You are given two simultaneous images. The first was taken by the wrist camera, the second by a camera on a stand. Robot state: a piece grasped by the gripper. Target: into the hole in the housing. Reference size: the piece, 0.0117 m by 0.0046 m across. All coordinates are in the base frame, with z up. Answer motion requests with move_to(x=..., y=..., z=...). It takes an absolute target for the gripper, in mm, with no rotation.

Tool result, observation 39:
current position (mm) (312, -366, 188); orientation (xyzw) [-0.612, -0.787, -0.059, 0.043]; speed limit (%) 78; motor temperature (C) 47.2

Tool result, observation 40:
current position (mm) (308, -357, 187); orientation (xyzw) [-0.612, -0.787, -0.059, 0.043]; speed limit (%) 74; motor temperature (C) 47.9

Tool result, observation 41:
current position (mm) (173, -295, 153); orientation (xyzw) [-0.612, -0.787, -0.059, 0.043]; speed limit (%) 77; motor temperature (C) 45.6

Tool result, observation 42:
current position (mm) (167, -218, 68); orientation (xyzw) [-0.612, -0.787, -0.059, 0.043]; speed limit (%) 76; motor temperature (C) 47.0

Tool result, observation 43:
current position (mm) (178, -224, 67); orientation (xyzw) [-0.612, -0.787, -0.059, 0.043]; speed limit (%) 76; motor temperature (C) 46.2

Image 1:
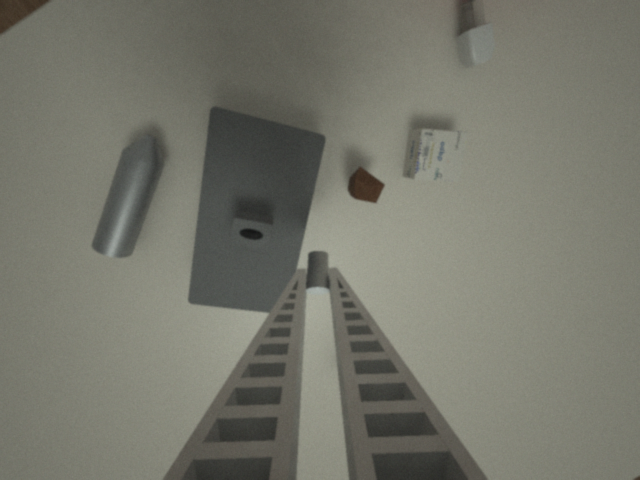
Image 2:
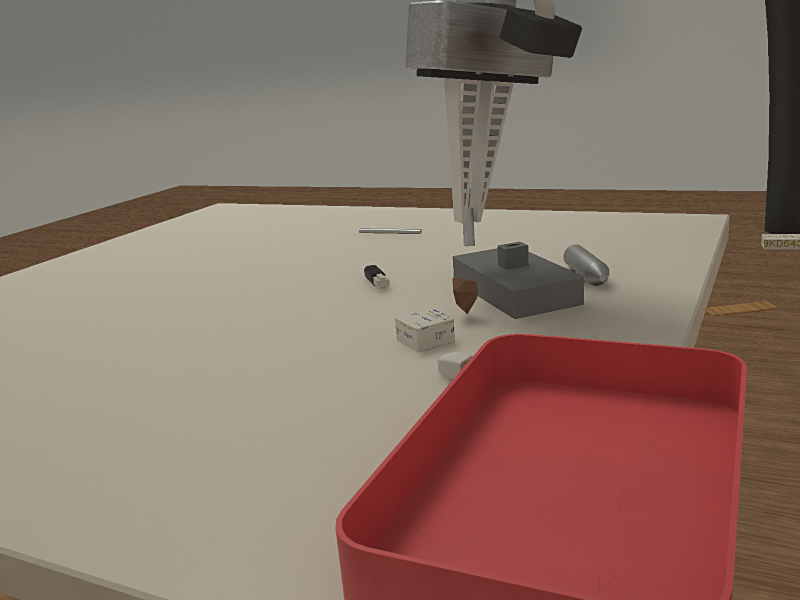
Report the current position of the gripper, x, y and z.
(178, -224, 67)
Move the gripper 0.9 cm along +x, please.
move_to(x=187, y=-224, z=67)
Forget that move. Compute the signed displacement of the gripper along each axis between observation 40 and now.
(-130, 133, -120)
